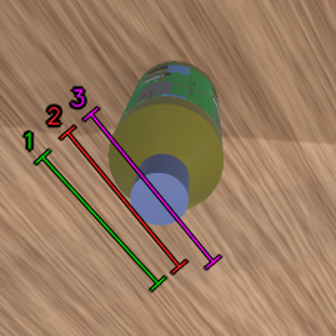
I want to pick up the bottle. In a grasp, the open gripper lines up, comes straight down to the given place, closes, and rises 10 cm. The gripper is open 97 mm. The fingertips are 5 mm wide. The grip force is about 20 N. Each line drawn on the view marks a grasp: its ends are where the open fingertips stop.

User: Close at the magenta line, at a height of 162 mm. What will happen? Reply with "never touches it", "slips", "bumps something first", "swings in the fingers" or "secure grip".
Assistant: secure grip
